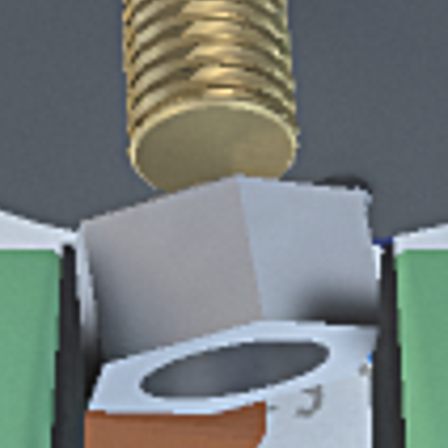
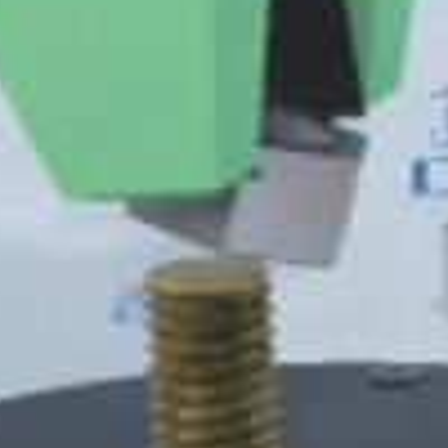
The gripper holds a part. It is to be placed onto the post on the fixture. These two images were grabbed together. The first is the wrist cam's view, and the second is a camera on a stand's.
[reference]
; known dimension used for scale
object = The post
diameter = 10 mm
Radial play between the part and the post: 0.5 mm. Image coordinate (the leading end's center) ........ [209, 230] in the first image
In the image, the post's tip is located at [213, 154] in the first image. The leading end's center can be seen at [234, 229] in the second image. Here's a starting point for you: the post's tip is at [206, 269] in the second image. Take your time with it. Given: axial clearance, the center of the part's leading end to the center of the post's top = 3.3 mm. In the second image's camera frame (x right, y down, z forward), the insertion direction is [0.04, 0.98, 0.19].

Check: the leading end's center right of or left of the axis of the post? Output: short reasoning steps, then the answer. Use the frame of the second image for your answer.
Leading end at [234, 229], post at [206, 269]
Gap along the axis ≈ 3.3 mm
Pushed straight on, it lands at [236, 273]
Its miss has a component of 29.4 px right
Scale that way ≈ 13.37 px/mm
Offset = 29.4 / 13.37 = 2.2 mm
Answer: right

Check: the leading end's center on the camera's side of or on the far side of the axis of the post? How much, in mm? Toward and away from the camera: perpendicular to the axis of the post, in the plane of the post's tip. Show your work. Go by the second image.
The second image: leading end at [234, 229], post at [206, 269]
The first image: leading end at [209, 230], post at [213, 154]
Let g be the gap along the axis, d the offset away from the second image's camera, and s the offset to the right in the second image
s ≈ 2.2 mm
In the second image it looks 2.8 mm out along the axis: 0.97 g + 0.23 d = 2.8
In the first image it looks -0.5 mm across the axis (right is positive): 0.89 d + 0.46 s = -0.5
Solving: g = 3.3 mm, d = -1.7 mm
Answer: camera's side, 1.7 mm

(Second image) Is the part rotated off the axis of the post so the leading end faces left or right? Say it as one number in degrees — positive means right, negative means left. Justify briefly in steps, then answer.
Leading end at [234, 229]
10 mm back along its center line: [266, 102]
If it were straight, that would be at [227, 98]
The difference has a component of 38.6 px right
At about 13.46 px/mm, that's 38.6 / 13.46 = 2.9 mm
Its rear end leans asin(2.9 / 10) = 17° that way, so its leading end points left
Answer: -17

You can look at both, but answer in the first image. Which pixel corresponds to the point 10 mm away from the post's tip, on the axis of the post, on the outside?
[222, 302]

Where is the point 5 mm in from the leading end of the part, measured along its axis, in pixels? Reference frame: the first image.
[224, 312]

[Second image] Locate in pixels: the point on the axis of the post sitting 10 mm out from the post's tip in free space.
[199, 139]

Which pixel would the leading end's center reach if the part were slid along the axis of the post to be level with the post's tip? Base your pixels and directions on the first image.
[206, 182]

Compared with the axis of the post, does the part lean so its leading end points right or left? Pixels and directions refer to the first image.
left
